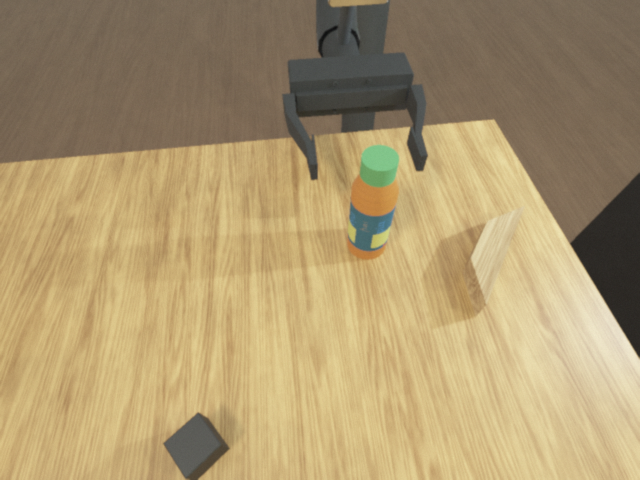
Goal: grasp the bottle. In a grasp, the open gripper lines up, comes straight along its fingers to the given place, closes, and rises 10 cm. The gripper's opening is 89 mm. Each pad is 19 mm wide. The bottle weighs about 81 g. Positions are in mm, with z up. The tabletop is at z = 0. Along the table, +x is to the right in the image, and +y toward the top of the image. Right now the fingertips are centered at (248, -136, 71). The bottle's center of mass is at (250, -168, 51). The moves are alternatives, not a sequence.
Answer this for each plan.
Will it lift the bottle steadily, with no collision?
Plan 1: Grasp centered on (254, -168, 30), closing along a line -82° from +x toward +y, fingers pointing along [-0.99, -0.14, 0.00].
No.
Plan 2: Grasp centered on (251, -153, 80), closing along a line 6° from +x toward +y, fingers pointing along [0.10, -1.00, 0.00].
No.
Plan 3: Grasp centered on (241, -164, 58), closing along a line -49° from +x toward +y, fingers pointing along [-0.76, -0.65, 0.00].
Yes.
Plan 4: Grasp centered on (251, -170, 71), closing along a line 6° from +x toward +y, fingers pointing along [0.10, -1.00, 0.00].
Yes.
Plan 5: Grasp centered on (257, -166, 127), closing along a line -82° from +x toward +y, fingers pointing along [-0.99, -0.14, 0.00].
No.
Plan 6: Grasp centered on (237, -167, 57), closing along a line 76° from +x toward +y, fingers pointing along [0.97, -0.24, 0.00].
No.
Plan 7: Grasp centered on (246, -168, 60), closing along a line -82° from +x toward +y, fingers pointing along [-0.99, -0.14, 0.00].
Yes.
